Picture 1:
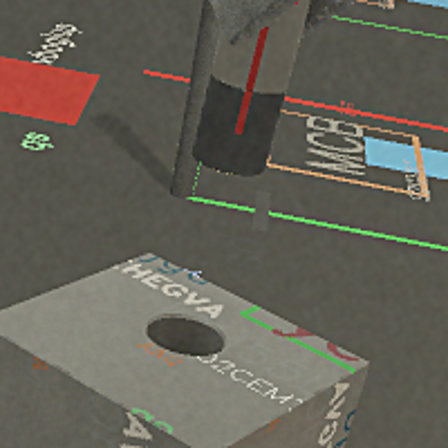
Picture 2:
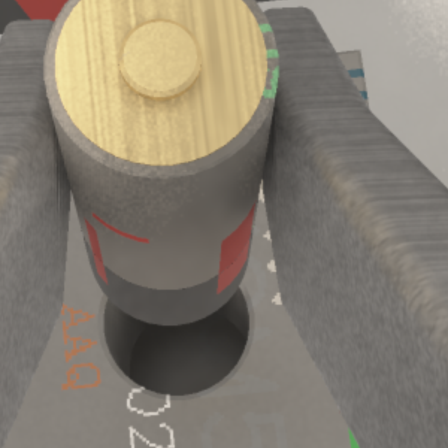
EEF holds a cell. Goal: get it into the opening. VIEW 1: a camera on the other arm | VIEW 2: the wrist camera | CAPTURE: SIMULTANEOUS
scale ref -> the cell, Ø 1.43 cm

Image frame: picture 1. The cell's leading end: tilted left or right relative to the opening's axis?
Left

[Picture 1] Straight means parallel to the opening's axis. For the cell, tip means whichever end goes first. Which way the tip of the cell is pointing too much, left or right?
It points too much to the left.

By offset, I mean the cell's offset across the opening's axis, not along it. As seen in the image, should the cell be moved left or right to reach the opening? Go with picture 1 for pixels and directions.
Left

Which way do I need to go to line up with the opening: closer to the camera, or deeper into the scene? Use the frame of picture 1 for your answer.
Closer to the camera.

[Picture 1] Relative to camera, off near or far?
Far

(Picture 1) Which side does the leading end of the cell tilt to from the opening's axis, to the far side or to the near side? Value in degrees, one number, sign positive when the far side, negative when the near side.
-2.5
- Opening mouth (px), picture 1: [185, 334]
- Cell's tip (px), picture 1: [228, 162]
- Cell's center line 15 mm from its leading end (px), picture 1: [247, 85]
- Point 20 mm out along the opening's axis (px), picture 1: [205, 245]
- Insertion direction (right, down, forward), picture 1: [-0.13, 0.85, 0.51]
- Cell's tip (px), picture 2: [168, 246]
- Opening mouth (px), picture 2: [175, 321]
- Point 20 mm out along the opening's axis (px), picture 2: [163, 285]
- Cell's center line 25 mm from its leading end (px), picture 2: [165, 171]
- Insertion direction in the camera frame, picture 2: [0.15, 0.31, 0.94]
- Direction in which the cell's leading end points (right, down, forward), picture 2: [0.10, 0.32, 0.94]
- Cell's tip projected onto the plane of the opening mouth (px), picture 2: [189, 320]
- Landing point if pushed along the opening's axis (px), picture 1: [190, 332]

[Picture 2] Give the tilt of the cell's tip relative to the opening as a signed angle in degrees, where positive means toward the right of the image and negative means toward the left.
-3.0°
